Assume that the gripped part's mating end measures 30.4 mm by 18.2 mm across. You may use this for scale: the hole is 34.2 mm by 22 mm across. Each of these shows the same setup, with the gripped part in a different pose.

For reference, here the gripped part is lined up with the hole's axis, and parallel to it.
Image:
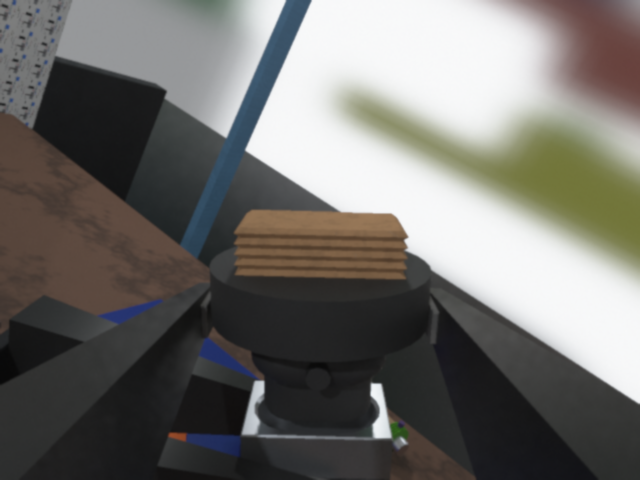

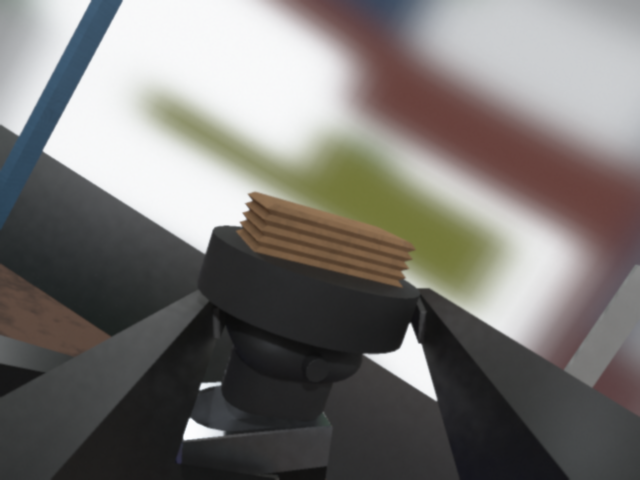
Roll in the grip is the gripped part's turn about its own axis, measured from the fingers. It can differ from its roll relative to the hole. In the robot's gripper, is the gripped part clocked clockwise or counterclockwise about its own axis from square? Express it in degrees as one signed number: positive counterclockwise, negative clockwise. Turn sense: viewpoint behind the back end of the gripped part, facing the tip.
21.2

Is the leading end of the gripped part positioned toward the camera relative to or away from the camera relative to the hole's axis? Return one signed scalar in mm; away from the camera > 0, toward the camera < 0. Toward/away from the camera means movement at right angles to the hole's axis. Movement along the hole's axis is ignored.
-2.8

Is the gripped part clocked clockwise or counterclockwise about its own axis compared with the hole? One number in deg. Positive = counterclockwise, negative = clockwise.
0.3

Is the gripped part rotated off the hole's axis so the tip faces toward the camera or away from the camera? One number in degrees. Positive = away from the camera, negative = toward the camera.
-4.4
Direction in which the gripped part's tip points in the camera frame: [-0.31, 0.94, 0.13]

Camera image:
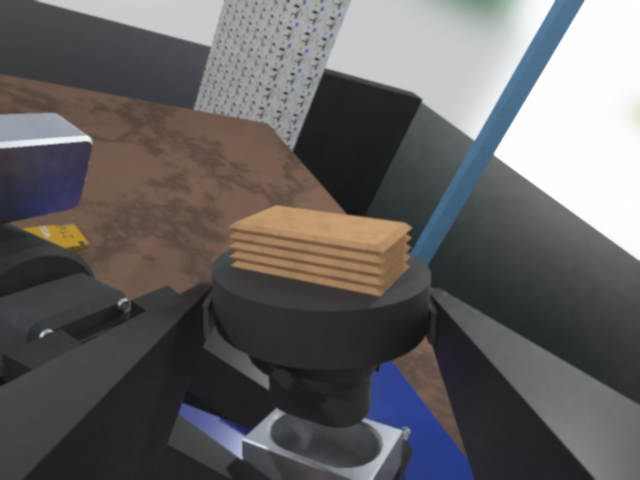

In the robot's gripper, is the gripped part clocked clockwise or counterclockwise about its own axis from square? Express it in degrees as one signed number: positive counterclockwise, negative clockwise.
-26.1

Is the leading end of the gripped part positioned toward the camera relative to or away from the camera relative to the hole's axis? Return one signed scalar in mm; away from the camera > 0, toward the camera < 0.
-2.5

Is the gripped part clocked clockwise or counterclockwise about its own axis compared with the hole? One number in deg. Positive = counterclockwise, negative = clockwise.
1.3

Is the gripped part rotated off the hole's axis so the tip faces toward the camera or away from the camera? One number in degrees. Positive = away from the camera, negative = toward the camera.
2.6
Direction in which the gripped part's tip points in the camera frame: [-0.01, 0.95, 0.31]

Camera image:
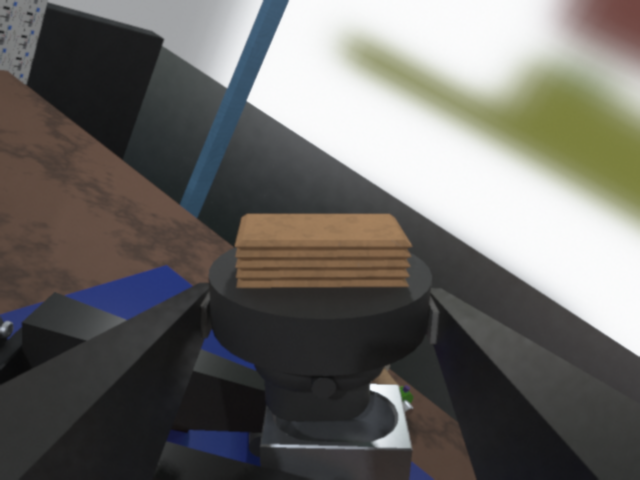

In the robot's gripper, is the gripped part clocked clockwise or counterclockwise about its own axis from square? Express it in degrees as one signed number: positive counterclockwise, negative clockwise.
4.2

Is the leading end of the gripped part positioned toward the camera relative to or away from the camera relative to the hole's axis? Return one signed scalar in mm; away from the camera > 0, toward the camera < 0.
3.4

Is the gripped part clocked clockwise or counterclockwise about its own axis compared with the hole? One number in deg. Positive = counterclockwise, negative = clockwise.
4.2

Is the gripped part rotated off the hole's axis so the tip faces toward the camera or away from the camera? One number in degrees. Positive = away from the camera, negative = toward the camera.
0.0
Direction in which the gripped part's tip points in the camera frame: [-0.02, 0.94, 0.35]
